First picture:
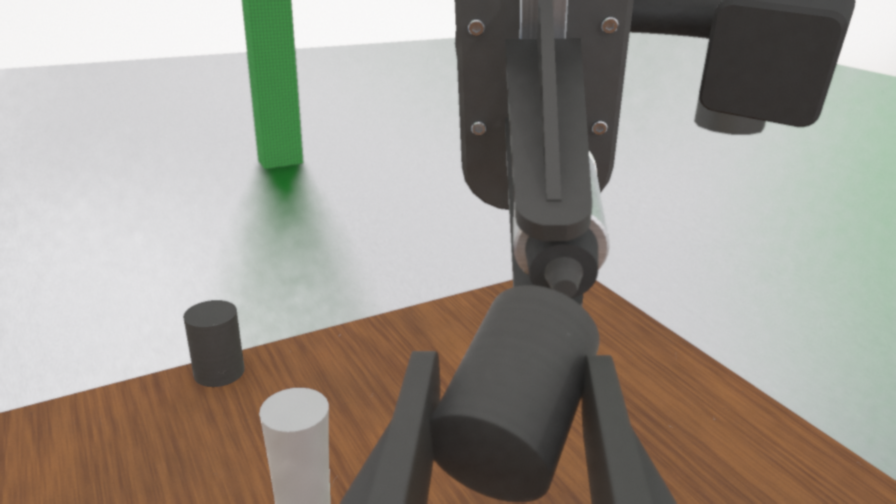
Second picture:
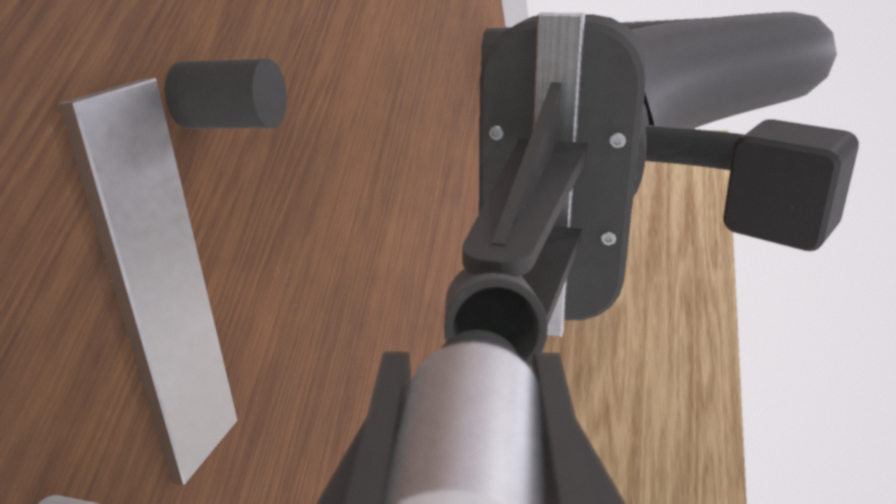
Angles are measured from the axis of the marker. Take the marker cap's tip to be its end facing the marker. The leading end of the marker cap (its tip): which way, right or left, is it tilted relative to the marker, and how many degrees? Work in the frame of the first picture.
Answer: Right, 19.4°
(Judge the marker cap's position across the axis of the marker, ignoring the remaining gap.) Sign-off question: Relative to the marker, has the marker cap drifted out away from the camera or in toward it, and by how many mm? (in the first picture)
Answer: In toward the camera, 3 mm
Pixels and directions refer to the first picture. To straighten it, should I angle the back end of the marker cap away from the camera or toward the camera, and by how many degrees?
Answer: Toward the camera, 3.7 degrees
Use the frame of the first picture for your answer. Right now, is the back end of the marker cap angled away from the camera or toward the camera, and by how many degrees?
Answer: Away from the camera, 3.7 degrees
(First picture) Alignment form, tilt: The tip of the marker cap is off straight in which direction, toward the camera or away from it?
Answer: The tip is off straight by 3.7° toward the camera.
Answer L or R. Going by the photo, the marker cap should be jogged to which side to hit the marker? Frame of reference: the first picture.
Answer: R
